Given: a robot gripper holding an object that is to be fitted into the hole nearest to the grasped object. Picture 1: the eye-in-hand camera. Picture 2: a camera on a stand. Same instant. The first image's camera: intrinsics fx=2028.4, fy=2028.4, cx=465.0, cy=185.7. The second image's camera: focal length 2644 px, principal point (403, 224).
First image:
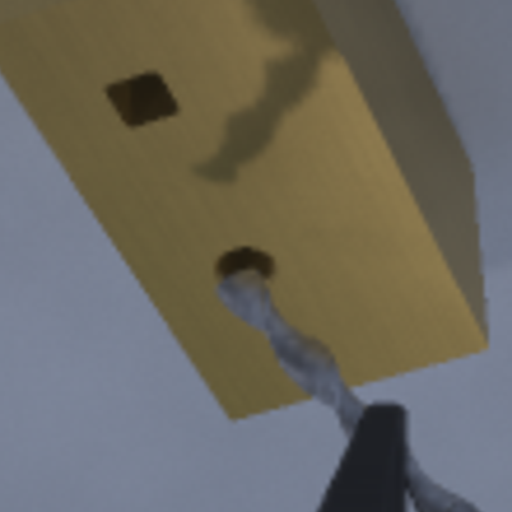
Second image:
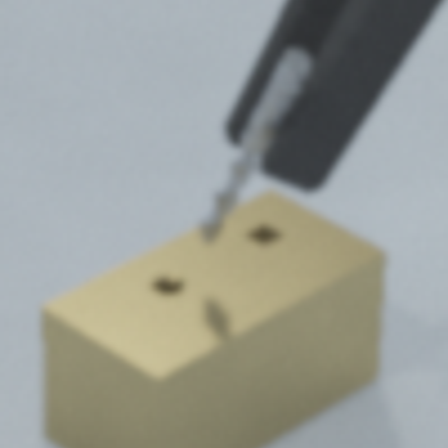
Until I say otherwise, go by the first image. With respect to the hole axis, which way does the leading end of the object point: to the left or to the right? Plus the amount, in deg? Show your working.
Leading end at (235, 280)
20 mm back along its center line: (369, 429)
If it were straight, that would be at (229, 464)
The difference has a component of 140.2 px to the right
At about 12.87 px/mm, that's 140.2 / 12.87 = 10.9 mm
Its tail end leans asin(10.9 / 20) = 33° that way, so its leading end points to the left
So: Left, 33°
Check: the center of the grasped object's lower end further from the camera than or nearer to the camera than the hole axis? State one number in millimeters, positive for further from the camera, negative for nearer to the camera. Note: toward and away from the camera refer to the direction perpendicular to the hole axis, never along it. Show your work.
The first image: leading end at (235, 280), hole at (245, 270)
The second image: leading end at (206, 234), hole at (168, 285)
Let g be the gap along the axis, d the offset away from the first image's camera, and s the offset to the right in the first image
s ≈ -0.8 mm
In the first image it looks 0.9 mm out along the axis: 0.7 g + 0.71 d = 0.9
In the second image it looks 8.1 mm out along the axis: 0.83 g - 0.19 d - 0.53 s = 8.1
Solving: g = 7.8 mm, d = -6.4 mm
So: -6.4
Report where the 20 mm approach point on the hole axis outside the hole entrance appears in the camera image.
(240, 442)
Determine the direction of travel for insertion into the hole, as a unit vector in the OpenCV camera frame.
[-0.06, -0.67, 0.74]
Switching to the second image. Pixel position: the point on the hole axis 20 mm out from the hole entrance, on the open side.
(169, 177)
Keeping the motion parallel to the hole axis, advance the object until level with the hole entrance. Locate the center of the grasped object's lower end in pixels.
(205, 275)
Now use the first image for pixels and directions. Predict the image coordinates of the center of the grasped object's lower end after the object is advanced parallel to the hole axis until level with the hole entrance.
(237, 217)
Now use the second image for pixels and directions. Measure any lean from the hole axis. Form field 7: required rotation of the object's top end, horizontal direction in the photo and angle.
Left, 12°
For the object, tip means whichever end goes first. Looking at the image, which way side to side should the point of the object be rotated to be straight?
Right
